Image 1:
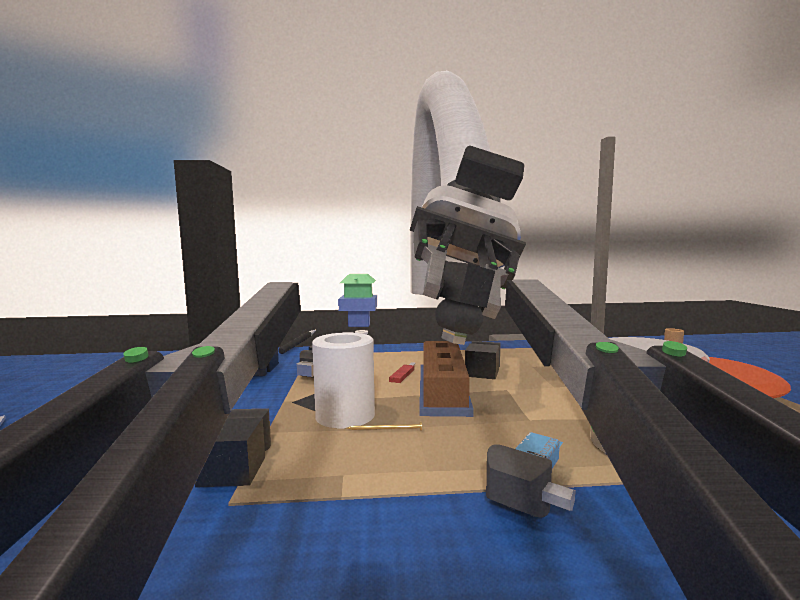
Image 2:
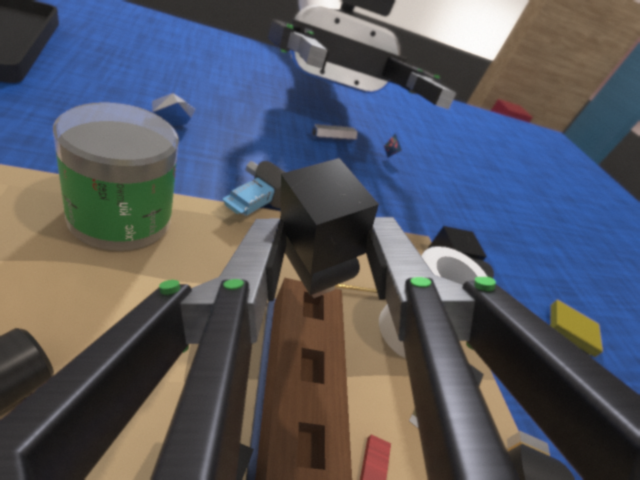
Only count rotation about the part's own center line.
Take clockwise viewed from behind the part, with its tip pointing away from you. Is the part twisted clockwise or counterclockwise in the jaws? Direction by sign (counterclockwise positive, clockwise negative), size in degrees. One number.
+28

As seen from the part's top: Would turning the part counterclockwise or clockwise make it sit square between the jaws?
clockwise

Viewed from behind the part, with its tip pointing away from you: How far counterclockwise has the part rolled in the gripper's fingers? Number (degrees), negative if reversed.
+28
